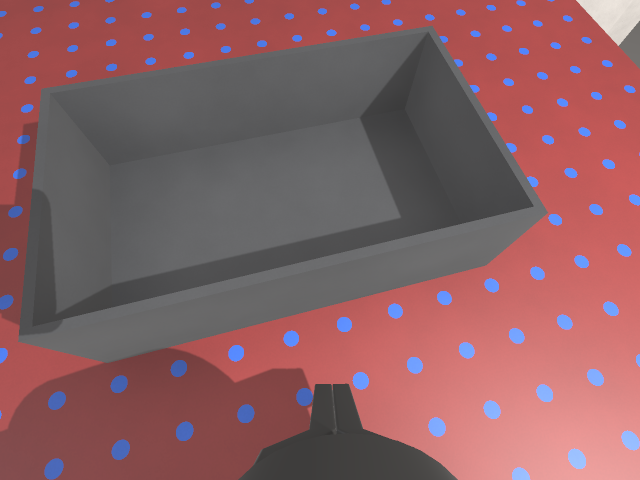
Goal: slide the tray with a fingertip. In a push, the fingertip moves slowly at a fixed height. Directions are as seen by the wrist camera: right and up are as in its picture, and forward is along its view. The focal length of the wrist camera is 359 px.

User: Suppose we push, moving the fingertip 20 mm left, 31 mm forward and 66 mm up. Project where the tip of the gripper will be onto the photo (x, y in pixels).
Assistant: [288, 237]

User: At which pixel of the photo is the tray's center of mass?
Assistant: [281, 192]

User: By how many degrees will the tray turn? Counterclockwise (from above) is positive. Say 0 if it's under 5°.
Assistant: 0
